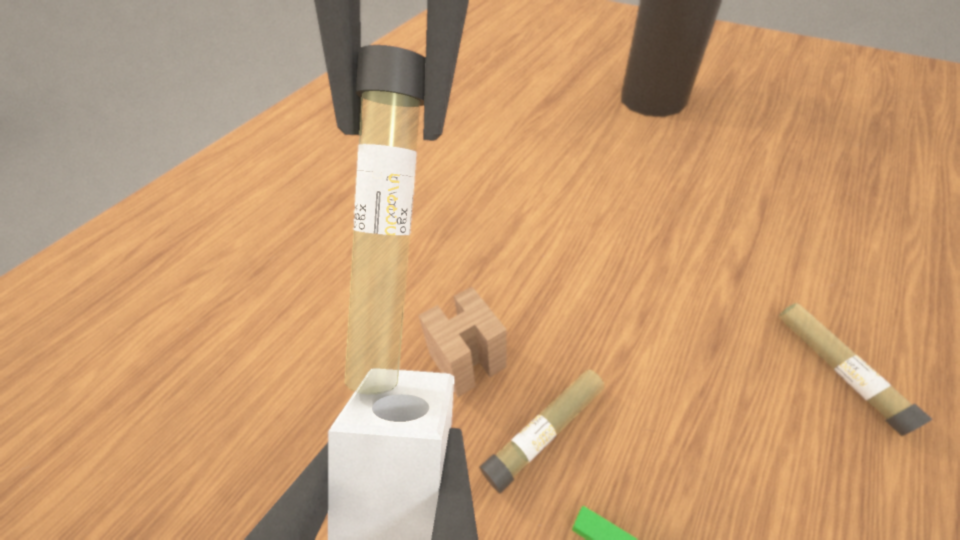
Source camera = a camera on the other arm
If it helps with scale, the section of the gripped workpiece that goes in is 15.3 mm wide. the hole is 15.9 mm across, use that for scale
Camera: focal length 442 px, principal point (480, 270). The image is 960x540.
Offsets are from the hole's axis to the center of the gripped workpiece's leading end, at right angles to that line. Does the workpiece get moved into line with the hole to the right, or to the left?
right

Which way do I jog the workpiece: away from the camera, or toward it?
toward

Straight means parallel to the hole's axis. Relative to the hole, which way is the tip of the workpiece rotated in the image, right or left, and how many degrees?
Left, 2 degrees
